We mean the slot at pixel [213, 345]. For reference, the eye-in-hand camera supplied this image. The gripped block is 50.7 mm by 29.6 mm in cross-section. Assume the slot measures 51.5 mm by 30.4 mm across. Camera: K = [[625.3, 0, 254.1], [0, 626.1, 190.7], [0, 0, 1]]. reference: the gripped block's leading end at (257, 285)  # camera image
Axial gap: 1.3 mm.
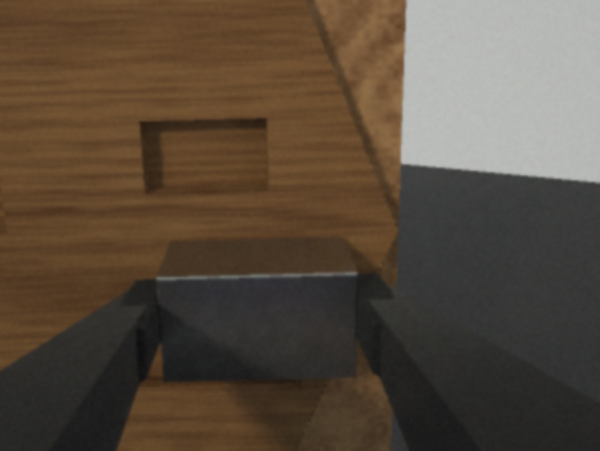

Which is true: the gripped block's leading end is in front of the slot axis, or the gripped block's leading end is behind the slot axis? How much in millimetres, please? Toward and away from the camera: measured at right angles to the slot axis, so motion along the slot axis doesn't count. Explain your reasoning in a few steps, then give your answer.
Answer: Leading end at (257, 285), slot at (213, 345)
Gap along the axis ≈ 1.3 mm
Pushed straight in, it lands at (257, 283)
Its miss has a component of 63.7 px toward the viewer
Scale that way ≈ 2.99 px/mm
Offset = 63.7 / 2.99 = 21.3 mm
=> 21.3 mm in front
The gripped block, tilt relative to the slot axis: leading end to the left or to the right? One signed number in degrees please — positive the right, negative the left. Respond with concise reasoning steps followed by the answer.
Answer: Leading end at (257, 285)
20 mm back along its center line: (257, 314)
If it were straight, that would be at (257, 314)
The difference has a component of 0.0 px to the left
At about 3.7 px/mm, that's 0.0 / 3.7 = 0.0 mm
Its tail end leans asin(0.0 / 20) = 0° that way
=> 0
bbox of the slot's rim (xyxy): [127, 297, 296, 390]
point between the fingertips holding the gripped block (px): (257, 298)
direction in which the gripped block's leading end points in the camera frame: [-0.01, -0.25, 0.97]
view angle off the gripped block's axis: 23°
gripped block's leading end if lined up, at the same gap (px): (213, 347)
